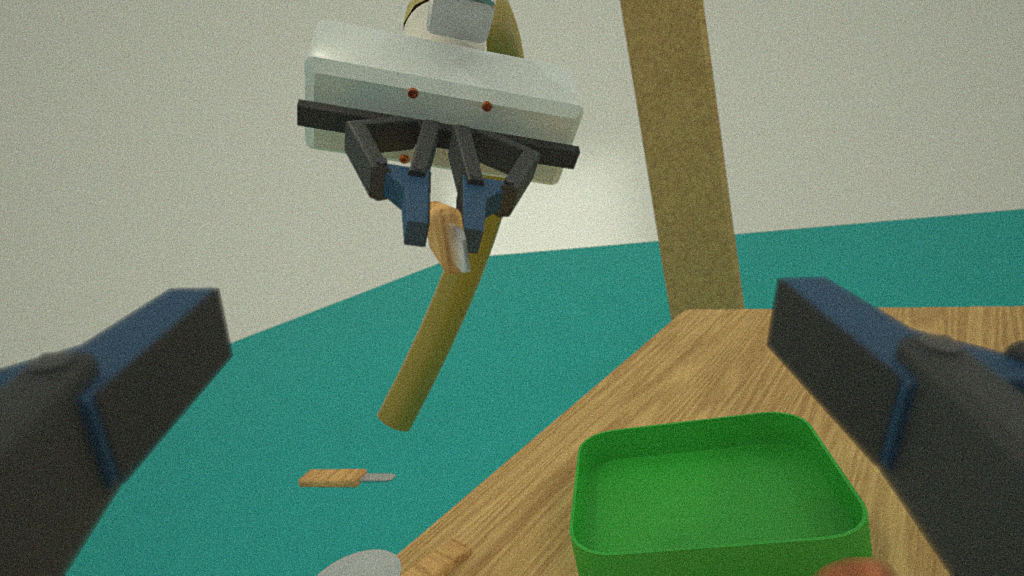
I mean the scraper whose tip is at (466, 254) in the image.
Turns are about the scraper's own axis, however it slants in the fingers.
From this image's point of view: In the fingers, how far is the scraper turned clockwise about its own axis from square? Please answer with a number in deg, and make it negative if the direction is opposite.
-16.3

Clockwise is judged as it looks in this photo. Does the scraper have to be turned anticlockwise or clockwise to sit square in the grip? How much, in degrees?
16.3 degrees clockwise

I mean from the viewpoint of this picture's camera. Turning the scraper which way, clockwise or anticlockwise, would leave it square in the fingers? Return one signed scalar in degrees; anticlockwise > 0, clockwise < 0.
-16.3

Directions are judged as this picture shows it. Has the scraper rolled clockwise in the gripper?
no
